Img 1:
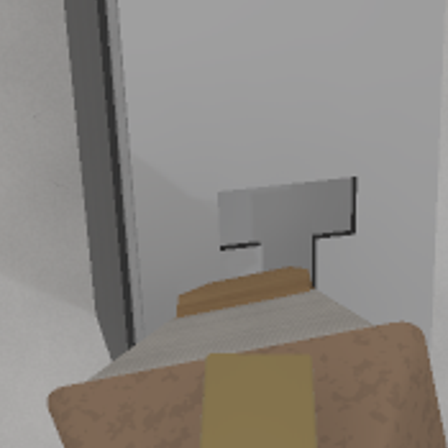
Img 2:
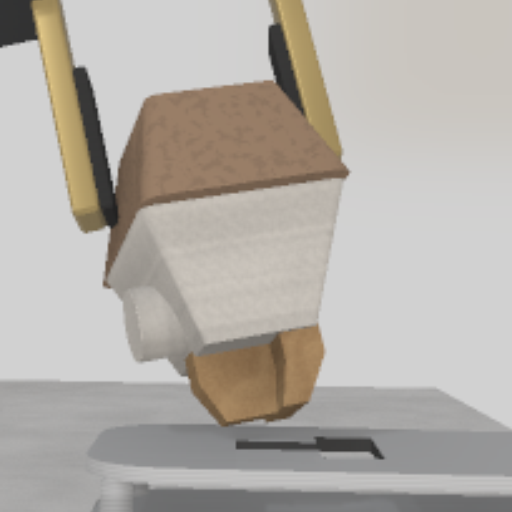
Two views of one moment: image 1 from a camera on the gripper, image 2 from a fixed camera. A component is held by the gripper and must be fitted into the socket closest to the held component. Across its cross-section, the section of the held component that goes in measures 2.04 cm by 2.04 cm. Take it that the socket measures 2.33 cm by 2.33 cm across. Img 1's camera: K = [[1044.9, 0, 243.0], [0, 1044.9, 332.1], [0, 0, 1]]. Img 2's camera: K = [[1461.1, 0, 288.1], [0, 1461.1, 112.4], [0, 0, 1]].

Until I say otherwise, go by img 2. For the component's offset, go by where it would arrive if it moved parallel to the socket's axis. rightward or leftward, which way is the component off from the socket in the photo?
leftward
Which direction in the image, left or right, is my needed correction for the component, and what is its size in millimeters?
Right, 8 mm
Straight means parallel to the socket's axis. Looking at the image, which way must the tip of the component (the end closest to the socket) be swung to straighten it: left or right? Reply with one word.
left
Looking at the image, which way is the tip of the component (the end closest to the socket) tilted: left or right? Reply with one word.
right
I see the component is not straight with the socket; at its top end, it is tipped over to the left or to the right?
It is tipped to the left.
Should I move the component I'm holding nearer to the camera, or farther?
I should move it nearer.
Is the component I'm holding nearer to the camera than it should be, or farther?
It's farther than it should be.
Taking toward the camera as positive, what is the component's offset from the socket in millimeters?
-6 mm
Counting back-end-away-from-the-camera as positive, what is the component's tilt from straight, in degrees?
16 degrees
